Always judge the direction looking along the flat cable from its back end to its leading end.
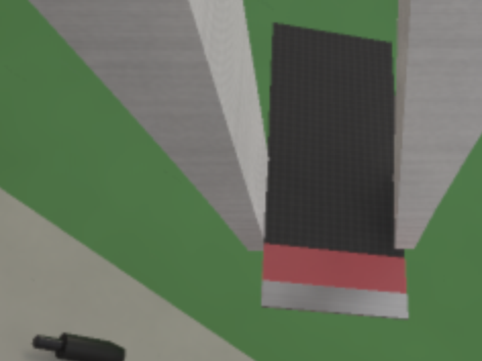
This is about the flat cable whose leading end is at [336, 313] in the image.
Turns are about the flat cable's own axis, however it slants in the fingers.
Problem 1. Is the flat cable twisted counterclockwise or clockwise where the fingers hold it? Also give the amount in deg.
15.4° counterclockwise
